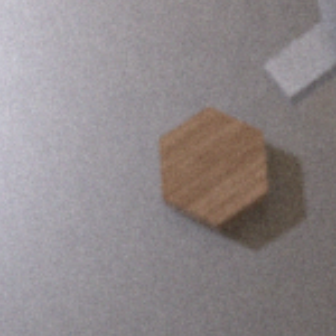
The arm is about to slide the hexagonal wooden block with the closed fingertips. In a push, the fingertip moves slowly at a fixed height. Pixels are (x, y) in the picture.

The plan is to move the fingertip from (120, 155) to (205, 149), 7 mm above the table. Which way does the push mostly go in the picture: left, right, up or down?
right

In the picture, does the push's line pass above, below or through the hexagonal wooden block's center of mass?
Above it

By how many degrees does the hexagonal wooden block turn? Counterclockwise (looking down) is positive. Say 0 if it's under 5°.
-33
